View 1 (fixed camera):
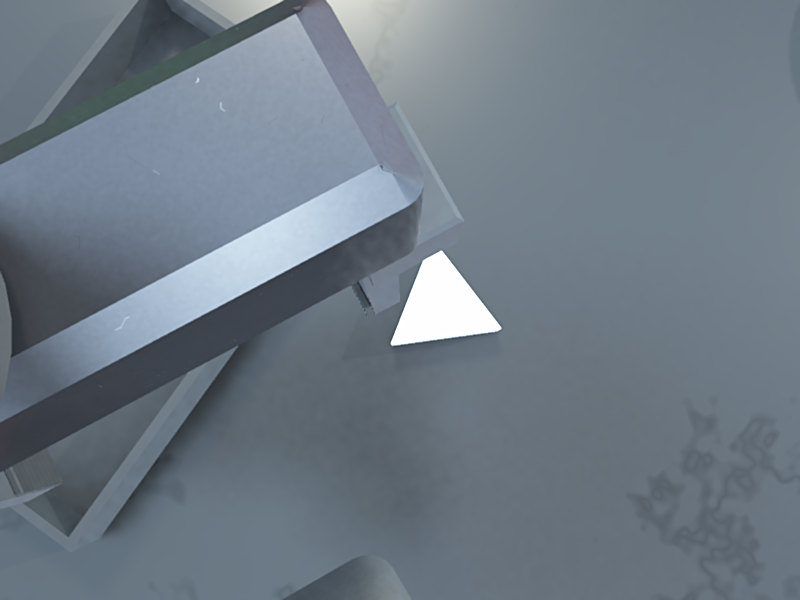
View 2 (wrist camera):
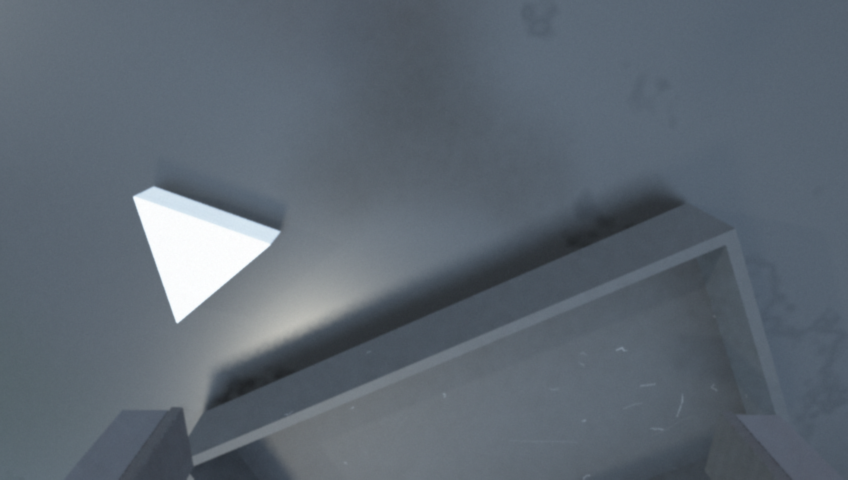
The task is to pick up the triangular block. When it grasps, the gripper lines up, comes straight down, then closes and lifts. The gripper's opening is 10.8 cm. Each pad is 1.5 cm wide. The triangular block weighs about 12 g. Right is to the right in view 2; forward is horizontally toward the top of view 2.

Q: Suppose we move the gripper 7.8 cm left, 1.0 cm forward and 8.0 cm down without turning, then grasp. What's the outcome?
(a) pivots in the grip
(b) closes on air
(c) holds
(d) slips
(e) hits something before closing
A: c

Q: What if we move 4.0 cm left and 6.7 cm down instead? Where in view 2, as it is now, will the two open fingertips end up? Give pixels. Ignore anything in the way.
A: [155, 293] and [481, 296]

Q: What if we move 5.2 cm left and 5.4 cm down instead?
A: [96, 311] and [448, 315]

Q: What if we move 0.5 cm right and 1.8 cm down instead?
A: [241, 383] and [690, 387]
